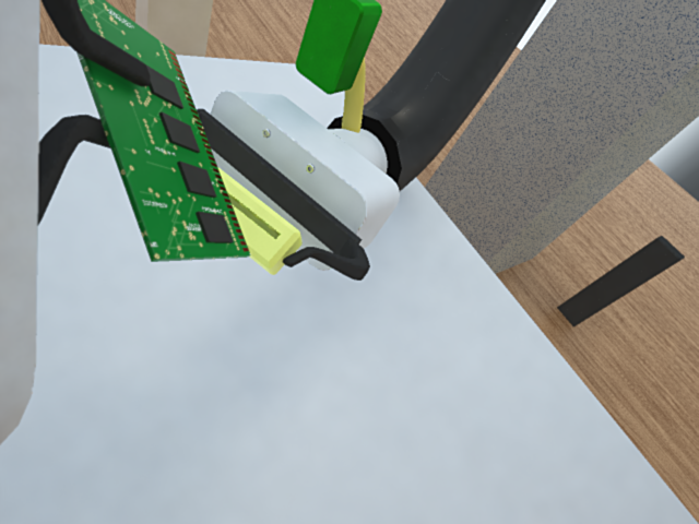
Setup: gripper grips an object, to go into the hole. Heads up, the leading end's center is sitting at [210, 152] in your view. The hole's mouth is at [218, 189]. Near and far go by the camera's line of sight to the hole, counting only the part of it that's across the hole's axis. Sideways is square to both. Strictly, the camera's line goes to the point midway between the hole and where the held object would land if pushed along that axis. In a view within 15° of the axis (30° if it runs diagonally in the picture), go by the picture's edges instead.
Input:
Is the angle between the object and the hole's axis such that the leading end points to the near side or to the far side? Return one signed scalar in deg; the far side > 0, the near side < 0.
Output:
+6
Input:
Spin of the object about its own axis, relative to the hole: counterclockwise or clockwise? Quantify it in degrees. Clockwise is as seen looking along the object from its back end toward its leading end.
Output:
clockwise, 31°
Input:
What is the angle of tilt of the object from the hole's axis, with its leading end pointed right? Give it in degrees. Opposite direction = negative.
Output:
+21
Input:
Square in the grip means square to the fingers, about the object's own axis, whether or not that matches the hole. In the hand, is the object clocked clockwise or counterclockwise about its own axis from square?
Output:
counterclockwise
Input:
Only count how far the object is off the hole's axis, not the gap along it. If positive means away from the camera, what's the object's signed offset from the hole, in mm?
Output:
-18.5 mm
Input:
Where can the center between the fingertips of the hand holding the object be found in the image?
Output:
[144, 112]
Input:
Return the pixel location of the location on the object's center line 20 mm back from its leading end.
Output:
[169, 135]
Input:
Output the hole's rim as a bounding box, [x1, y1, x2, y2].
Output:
[160, 142, 280, 239]
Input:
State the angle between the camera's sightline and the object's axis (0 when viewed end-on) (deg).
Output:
33°
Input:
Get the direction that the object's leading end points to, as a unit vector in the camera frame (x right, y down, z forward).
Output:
[0.23, -0.01, 0.97]
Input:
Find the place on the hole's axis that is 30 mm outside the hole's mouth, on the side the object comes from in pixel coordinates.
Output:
[198, 157]
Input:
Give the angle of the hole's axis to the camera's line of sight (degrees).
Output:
28°
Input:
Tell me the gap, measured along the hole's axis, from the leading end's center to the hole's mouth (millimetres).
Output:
58.1 mm
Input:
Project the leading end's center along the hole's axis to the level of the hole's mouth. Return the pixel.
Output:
[246, 217]
